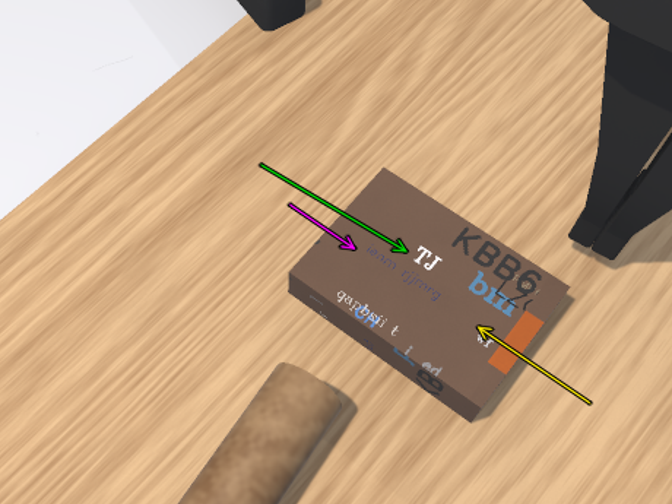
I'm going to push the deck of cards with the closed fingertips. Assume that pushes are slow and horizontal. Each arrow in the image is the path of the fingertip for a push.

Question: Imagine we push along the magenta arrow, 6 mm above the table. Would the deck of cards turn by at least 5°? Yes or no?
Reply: No
